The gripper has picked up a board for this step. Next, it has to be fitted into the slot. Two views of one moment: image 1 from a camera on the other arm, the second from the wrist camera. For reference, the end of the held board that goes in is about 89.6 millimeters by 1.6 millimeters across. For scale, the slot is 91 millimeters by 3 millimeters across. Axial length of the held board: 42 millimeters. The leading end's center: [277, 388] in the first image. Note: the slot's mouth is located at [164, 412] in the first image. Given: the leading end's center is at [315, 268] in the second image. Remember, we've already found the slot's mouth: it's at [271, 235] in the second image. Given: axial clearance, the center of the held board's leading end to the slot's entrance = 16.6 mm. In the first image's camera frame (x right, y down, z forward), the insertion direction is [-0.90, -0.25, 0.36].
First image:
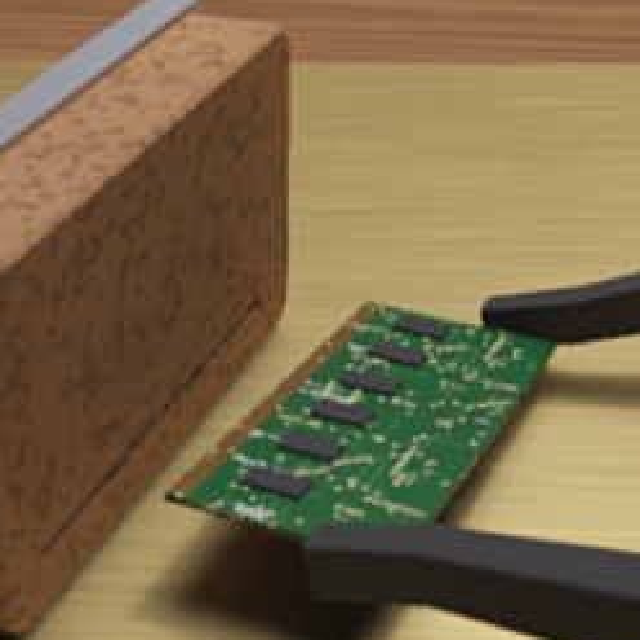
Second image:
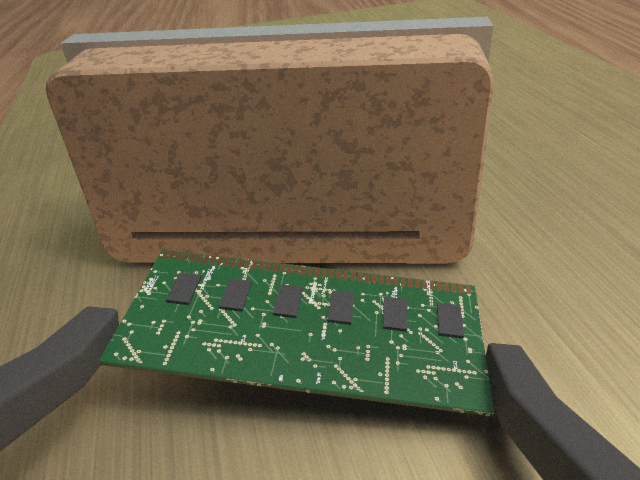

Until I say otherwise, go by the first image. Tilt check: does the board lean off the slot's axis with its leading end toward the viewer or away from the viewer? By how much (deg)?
2.0° away

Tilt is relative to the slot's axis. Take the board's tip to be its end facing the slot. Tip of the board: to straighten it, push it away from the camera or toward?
Toward

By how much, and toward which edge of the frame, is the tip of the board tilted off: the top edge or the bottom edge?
1.5° toward the top edge

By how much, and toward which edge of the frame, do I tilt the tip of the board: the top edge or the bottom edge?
1.5° toward the bottom edge

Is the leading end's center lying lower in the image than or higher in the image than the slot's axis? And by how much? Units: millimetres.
9 mm higher

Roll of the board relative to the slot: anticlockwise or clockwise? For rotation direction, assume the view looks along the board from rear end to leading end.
clockwise

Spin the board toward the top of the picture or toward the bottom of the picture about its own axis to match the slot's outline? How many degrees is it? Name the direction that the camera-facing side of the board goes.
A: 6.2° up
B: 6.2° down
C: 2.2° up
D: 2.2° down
B

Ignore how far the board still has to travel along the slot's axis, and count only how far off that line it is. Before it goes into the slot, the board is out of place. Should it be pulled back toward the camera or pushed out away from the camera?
Pulled back
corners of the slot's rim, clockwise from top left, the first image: [258, 295], [258, 308], [46, 559], [44, 545]
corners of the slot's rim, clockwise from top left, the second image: [133, 232], [416, 231], [416, 239], [135, 239]
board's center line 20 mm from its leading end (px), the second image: [305, 319]
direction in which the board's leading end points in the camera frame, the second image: [0.12, -0.60, 0.79]
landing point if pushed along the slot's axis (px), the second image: [320, 234]
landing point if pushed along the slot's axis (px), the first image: [198, 370]
